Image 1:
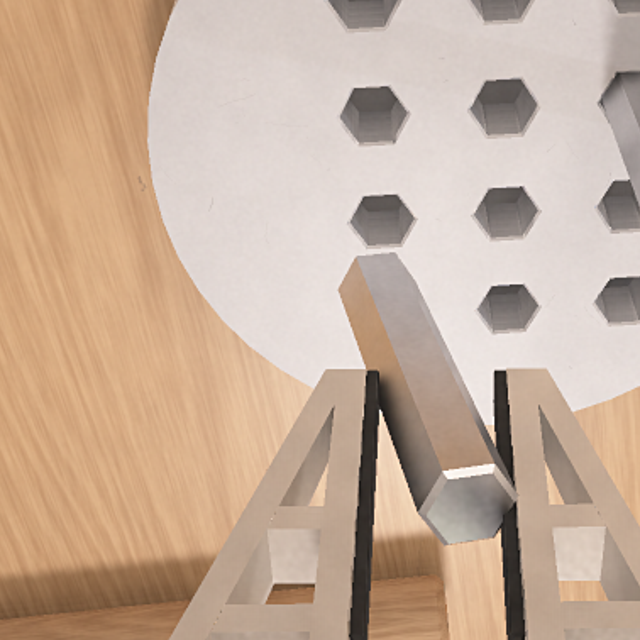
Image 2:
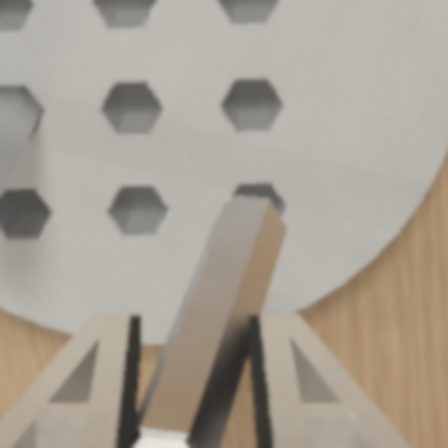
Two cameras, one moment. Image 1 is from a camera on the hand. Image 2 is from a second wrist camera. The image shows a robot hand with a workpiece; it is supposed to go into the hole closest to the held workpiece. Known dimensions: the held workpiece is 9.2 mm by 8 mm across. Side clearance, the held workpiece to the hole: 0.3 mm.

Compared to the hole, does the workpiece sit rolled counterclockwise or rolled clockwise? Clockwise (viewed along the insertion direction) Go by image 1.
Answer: clockwise
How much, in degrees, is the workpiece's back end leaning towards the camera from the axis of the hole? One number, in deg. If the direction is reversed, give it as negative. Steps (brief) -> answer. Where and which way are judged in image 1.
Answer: Tip at [376, 283]
30 mm back along its center line: [430, 414]
If it were straight, that would be at [379, 446]
The difference has a component of 27.2 px closer to the camera
At about 7.99 px/mm, that's 27.2 / 7.99 = 3.4 mm
Its back end leans asin(3.4 / 30) = 7° that way, so its tip points farther from the camera
Answer: 7
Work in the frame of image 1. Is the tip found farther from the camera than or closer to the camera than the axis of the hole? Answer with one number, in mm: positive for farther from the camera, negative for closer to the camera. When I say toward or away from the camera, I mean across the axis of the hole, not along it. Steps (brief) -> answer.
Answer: Image 1: tip at [376, 283], hole at [373, 116]
Image 2: tip at [251, 222], hole at [252, 106]
Let g be the gap along the axis, d the offset away from image 1's camera, and s the offset to the right in image 1
s ≈ -0.1 mm
In image 1 it looks 19.2 mm out along the axis: 0.42 g + 0.91 d = 19.2
In image 2 it looks 14.5 mm out along the axis: 0.33 g - 0.95 d - 0.01 s = 14.5
Solving: g = 45.0 mm, d = 0.4 mm
Answer: 0.4
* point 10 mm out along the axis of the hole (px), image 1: [374, 147]
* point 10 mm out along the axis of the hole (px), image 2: [252, 128]
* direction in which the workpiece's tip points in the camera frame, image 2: [0.22, -0.42, 0.88]
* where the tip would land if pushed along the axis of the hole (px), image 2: [253, 105]
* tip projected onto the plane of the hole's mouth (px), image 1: [372, 117]
